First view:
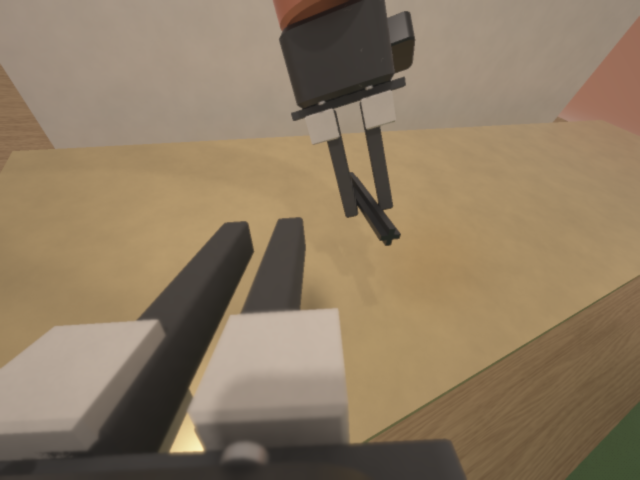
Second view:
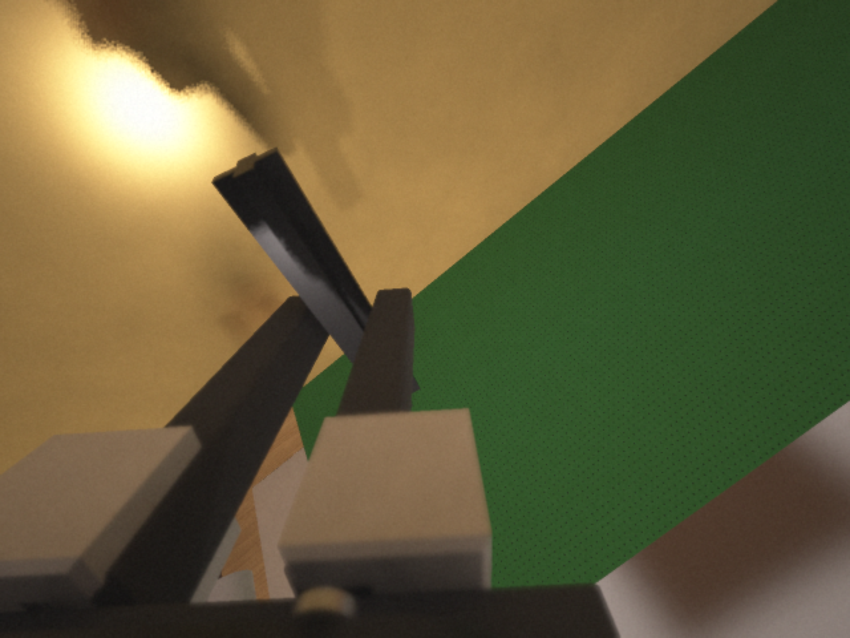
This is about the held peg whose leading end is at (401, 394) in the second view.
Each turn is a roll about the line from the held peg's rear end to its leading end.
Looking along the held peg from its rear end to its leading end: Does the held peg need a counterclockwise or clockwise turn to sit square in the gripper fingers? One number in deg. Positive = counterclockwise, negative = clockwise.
-19.8
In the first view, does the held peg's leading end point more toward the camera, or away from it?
toward
